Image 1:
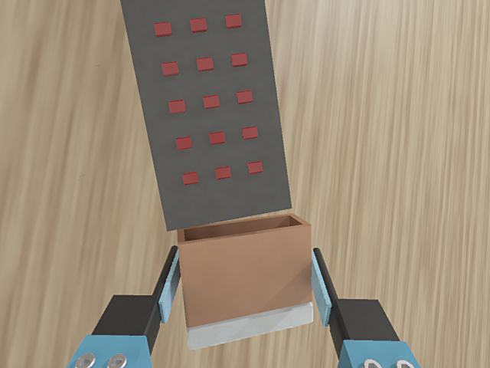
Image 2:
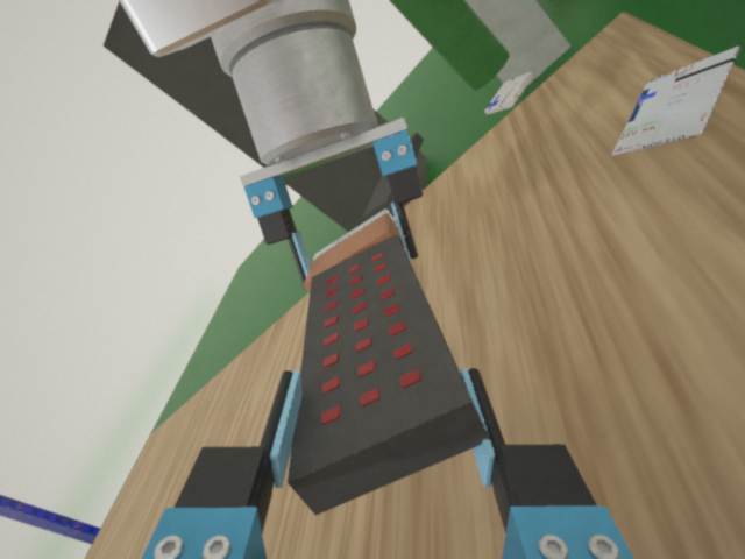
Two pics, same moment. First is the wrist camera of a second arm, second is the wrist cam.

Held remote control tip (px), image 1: x=229, y=215
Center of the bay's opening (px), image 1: x=242, y=226
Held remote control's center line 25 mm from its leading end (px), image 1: x=218, y=149
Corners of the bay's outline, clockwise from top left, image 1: x=183, y=229, x=289, y=215, x=303, y=224, x=185, y=241
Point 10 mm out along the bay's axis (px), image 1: x=241, y=202
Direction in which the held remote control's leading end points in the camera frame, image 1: [0.15, 0.98, 0.15]
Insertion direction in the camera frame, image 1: [0.06, 0.98, 0.17]
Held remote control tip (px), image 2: x=359, y=266
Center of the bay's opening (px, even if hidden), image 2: x=355, y=273
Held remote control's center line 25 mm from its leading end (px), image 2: x=362, y=289
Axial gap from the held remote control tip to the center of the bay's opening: 6.6 mm
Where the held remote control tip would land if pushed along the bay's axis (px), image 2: x=360, y=261
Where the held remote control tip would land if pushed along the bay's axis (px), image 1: x=230, y=232
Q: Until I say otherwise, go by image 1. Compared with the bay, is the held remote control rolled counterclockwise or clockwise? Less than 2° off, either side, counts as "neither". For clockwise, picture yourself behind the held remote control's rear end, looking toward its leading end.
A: Clockwise
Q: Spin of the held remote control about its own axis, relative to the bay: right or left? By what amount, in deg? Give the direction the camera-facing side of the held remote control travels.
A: 7° left
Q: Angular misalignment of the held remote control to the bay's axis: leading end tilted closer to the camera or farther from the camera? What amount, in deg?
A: 1° closer
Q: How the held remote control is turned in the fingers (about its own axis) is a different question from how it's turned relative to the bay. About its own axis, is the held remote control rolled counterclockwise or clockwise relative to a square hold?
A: Counterclockwise
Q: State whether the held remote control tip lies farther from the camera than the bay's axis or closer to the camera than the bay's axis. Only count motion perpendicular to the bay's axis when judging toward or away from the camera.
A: Closer
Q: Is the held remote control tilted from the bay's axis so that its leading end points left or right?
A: Right
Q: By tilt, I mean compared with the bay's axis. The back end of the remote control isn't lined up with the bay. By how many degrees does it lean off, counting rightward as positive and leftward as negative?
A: -5°
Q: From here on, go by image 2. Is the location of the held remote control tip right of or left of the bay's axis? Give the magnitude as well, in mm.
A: 1.8 mm right
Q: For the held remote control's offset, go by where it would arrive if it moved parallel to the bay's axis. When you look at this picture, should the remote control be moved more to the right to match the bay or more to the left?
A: left
